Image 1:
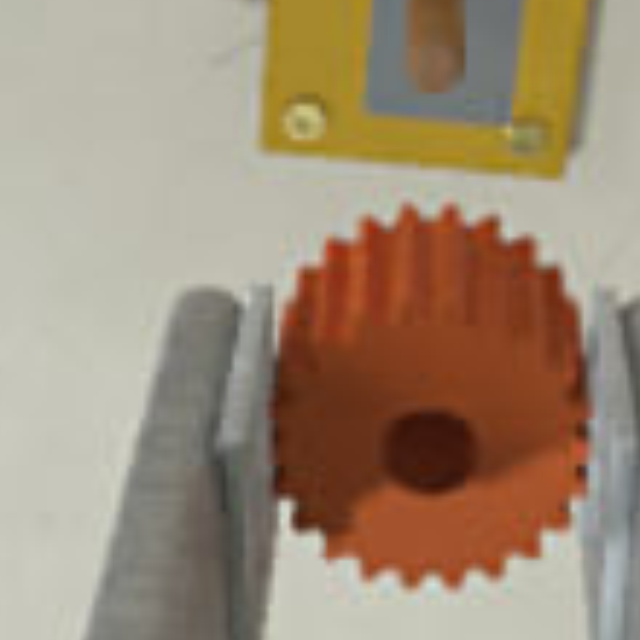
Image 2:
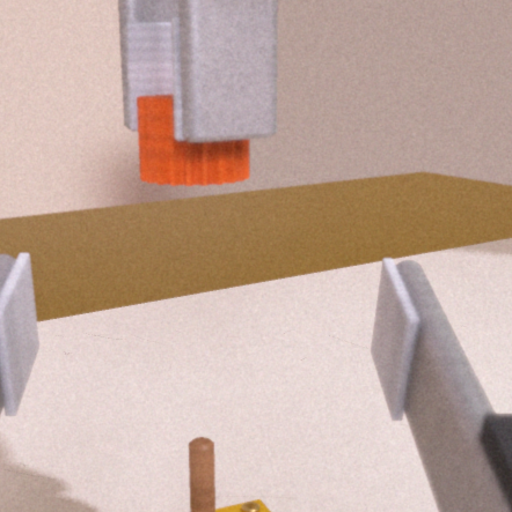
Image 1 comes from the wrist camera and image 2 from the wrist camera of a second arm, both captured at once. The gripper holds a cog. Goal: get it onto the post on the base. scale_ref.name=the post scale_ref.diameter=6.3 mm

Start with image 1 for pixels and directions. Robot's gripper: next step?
It's lined up and straight, so slide it straight on.
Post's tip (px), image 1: [435, 67]
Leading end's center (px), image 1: [431, 343]
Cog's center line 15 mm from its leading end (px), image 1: [430, 438]
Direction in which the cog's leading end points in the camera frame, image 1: [-0.01, -0.51, 0.86]
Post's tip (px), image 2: [201, 441]
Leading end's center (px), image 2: [195, 177]
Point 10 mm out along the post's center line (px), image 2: [200, 403]
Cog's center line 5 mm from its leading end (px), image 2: [194, 154]
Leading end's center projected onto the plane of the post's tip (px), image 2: [201, 441]
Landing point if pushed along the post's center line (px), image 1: [435, 66]
